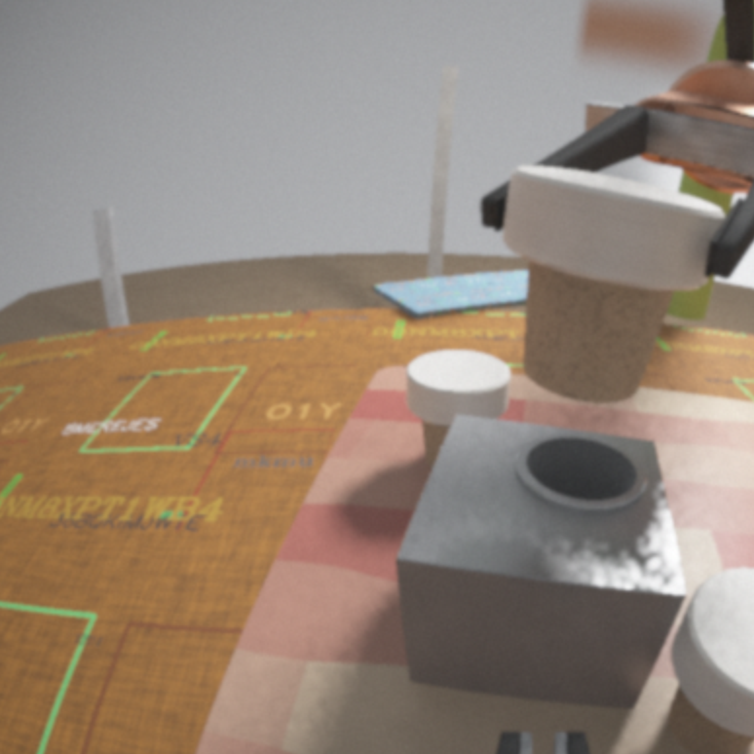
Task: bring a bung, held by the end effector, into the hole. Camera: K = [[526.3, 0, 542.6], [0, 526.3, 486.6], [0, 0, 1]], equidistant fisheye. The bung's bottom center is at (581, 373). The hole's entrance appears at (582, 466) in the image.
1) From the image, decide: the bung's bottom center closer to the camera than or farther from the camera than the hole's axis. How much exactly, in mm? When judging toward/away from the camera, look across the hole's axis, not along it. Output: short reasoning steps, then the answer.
Bottom at (581, 373), hole at (582, 466)
Gap along the axis ≈ 31.8 mm
Pushed straight in, it lands at (563, 484)
Its miss has a component of 20.8 px closer to the camera
Scale that way ≈ 2.04 px/mm
Offset = 20.8 / 2.04 = 10.2 mm
Final answer: closer, 10.2 mm

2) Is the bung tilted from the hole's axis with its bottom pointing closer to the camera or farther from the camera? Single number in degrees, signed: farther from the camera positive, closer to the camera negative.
2

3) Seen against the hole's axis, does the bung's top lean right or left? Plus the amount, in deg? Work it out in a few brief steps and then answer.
Bottom at (581, 373)
30 mm back along its center line: (606, 249)
If it were straight, that would be at (601, 247)
The difference has a component of 5.6 px right
At about 4.75 px/mm, that's 5.6 / 4.75 = 1.2 mm
Its top leans asin(1.2 / 30) = 2° that way, so its bottom points left
Final answer: right, 2°
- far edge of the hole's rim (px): (586, 438)
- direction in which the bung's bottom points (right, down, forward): [-0.15, 0.78, 0.61]
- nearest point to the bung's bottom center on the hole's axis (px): (601, 361)
